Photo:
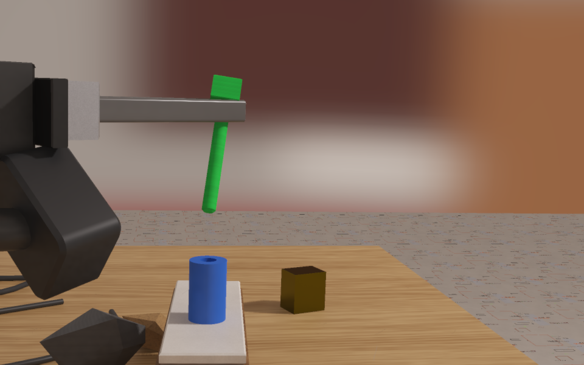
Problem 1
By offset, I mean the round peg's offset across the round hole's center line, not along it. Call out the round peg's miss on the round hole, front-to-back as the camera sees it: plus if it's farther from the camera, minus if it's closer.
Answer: -3.6 mm
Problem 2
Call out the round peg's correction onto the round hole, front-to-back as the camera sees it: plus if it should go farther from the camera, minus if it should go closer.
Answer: +3.6 mm
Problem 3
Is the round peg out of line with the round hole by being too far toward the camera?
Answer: Yes
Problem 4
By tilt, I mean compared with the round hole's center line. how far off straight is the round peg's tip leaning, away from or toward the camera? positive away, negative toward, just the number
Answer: -25°
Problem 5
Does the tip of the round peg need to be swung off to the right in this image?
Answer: Yes.
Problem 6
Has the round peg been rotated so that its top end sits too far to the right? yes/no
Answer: yes
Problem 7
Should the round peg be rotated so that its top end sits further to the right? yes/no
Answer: no
